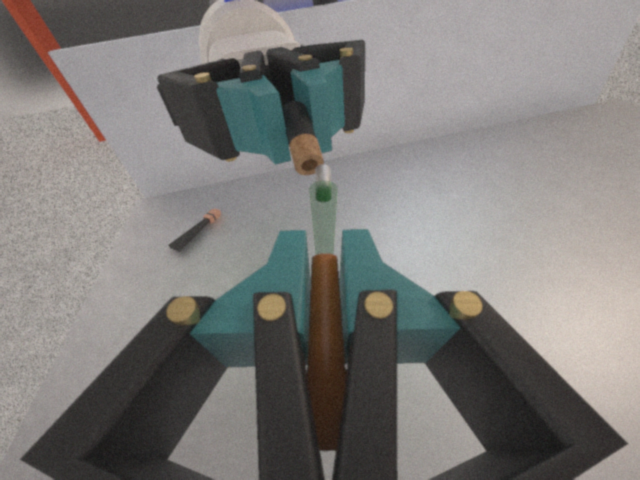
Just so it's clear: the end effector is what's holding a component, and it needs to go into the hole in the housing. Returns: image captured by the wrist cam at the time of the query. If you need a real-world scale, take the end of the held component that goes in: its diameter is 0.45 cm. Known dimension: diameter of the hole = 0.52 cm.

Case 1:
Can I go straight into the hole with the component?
Not yet. Tilt the component's tail end 13° right, pivoting on its tip. Move the component 4 mm left. Then push it straight in.
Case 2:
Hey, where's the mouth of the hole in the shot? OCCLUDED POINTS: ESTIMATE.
(309, 165)
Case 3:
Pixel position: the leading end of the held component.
(323, 169)
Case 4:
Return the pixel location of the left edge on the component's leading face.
(315, 170)
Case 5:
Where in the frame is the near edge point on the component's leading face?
(321, 164)
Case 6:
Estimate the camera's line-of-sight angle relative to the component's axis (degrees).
50°
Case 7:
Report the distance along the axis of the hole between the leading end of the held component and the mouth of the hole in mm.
3 mm
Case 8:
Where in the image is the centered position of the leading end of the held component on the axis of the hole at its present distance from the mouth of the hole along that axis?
(311, 172)
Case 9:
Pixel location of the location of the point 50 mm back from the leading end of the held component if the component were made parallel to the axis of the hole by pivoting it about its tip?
(378, 343)
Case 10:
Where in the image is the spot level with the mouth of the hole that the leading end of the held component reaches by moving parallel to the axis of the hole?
(320, 162)
